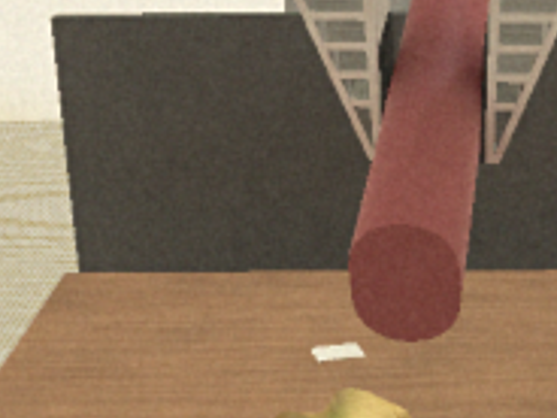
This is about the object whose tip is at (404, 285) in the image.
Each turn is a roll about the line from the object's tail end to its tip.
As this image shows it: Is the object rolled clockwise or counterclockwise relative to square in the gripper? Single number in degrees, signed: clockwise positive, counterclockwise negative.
-2
